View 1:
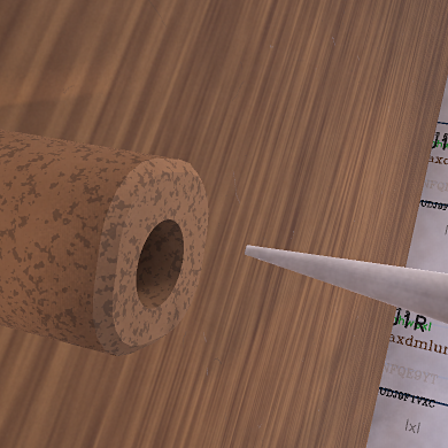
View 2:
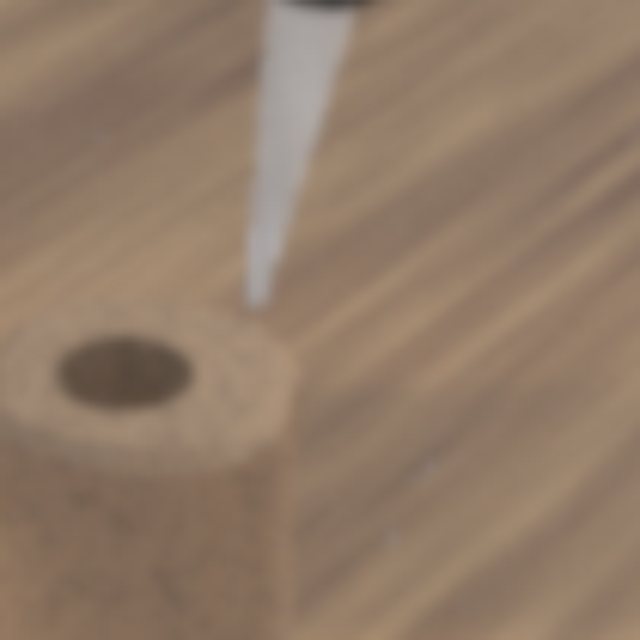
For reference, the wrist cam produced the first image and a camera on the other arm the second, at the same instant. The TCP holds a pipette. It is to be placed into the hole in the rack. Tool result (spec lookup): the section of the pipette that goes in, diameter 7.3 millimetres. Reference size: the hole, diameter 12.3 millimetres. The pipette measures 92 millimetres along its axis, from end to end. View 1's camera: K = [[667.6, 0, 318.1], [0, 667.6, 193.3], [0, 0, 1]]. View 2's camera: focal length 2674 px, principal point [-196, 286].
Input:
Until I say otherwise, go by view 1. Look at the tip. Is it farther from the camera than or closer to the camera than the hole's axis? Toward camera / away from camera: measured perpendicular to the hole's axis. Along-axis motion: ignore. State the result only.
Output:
farther
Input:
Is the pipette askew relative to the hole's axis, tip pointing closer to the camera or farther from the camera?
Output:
closer
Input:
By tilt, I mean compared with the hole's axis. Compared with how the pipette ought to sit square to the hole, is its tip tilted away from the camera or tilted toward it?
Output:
Toward it
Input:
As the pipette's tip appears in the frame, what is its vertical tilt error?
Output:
Tip tilted up
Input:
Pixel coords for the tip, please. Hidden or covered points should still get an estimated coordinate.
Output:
[246, 249]
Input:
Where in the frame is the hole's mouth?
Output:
[161, 263]
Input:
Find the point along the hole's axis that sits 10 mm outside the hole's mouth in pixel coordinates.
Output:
[228, 278]
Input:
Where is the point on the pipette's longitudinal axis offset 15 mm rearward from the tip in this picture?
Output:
[344, 273]
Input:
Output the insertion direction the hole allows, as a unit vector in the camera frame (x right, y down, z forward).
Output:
[-0.95, -0.16, 0.28]
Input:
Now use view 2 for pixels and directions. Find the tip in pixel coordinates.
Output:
[254, 301]
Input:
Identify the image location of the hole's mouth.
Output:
[123, 372]
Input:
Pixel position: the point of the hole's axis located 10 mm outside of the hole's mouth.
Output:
[122, 274]
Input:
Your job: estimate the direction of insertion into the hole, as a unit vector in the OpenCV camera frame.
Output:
[0.07, 0.86, 0.51]
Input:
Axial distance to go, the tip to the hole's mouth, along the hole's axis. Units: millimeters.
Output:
7.6 mm
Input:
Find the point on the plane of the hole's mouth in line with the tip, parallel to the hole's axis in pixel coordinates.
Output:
[253, 376]
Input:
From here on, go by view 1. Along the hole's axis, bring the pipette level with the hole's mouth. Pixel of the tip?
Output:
[200, 240]
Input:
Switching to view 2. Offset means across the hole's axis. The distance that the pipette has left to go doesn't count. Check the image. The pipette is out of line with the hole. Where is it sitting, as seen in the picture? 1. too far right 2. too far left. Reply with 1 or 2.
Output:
1
